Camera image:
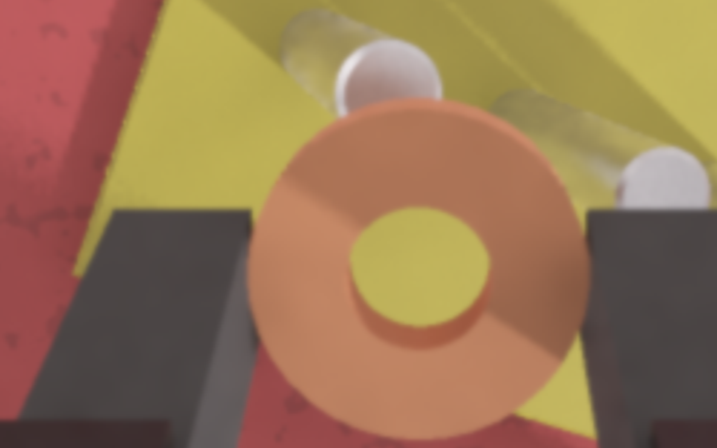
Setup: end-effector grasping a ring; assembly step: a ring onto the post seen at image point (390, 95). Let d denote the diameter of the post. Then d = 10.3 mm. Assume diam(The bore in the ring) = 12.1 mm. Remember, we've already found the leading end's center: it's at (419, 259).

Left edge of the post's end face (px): (343, 96)
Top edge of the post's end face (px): (389, 47)
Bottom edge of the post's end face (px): (390, 142)
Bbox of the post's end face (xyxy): [343, 47, 436, 142]
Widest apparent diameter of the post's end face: 95 px
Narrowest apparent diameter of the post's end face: 92 px
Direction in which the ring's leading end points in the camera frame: [0.00, -0.29, 0.96]

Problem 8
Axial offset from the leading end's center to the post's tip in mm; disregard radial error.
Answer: Unclear from nearly end-on: about 4 to 18 mm. A look from the side would settle it.
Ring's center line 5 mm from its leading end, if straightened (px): (431, 272)
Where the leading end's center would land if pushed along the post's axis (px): (388, 222)

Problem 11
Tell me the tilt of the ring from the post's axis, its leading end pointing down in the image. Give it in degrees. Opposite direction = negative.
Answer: -1

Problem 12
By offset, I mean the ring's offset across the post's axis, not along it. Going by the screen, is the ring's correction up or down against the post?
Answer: The correction is up on the screen.

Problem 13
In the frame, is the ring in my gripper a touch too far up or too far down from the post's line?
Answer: down

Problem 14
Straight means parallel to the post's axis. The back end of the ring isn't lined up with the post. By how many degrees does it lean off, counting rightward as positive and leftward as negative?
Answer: -12°

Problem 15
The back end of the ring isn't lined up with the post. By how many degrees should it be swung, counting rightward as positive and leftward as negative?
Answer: +12°
